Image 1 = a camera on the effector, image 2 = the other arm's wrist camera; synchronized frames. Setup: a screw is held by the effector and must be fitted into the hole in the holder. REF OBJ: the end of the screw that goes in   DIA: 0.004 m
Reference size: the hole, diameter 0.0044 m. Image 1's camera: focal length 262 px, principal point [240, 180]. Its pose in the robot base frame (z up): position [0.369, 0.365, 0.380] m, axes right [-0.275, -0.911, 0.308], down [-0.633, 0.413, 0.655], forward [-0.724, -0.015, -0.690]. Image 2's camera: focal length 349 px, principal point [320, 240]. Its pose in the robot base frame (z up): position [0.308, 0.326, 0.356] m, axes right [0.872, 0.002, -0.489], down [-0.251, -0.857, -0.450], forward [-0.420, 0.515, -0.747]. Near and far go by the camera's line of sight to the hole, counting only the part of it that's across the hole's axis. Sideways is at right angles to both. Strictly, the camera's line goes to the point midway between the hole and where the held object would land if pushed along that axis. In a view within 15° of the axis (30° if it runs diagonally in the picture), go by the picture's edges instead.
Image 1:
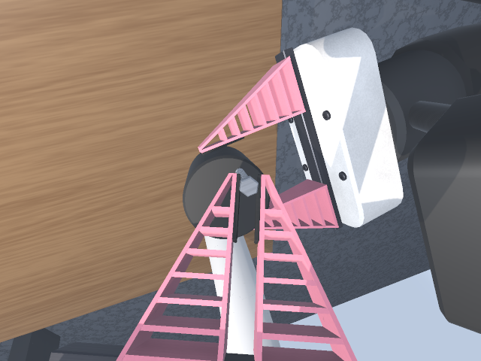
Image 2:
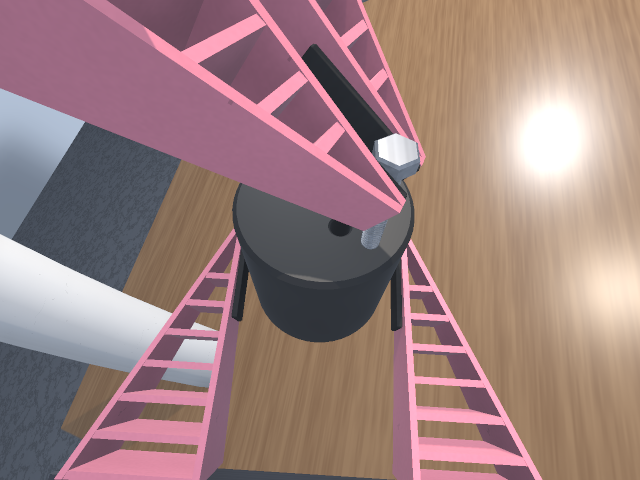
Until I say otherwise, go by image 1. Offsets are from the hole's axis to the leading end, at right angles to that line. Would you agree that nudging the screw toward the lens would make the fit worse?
Yes
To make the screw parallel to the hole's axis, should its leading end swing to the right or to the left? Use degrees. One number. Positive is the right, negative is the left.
0.0
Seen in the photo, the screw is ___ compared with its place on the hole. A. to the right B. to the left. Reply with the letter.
A
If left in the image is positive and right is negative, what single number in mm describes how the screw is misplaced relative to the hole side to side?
-4.2 mm
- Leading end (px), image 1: [239, 172]
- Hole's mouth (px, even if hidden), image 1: [237, 187]
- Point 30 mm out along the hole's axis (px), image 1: [248, 209]
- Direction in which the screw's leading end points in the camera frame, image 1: [-0.14, -0.23, 0.96]
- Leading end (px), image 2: [369, 241]
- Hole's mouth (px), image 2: [340, 226]
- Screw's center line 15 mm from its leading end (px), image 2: [383, 196]
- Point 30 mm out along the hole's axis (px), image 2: [357, 109]
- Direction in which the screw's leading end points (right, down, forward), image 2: [-0.03, 0.50, 0.86]
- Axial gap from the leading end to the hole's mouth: 0.3 mm
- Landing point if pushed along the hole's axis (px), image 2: [369, 242]
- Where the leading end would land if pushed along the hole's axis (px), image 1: [239, 172]
